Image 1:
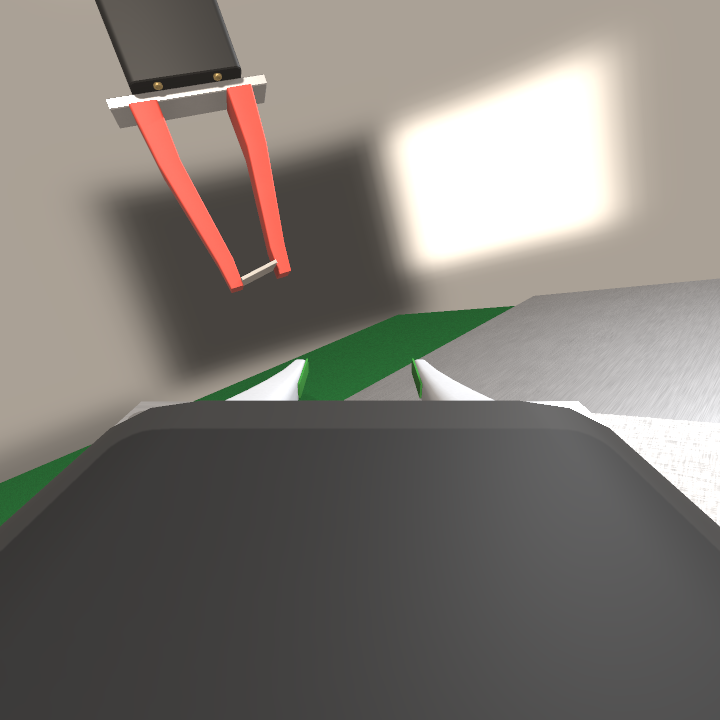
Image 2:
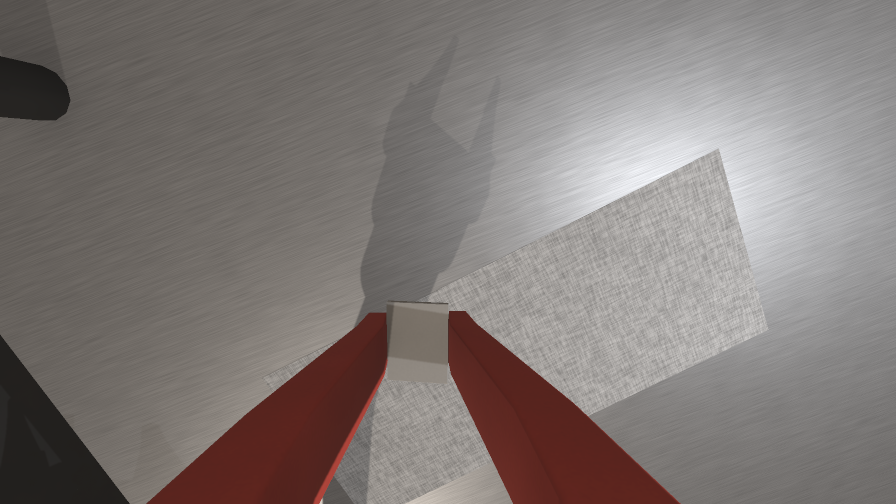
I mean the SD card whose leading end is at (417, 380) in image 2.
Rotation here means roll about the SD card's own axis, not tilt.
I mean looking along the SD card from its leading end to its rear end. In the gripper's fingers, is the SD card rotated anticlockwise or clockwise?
Anticlockwise

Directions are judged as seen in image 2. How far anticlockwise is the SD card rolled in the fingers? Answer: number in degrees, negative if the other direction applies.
-10

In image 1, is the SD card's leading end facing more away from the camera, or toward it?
Toward

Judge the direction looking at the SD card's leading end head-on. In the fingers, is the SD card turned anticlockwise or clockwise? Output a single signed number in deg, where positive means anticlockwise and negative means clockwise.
10

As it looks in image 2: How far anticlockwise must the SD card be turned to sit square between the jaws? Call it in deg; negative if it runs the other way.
10
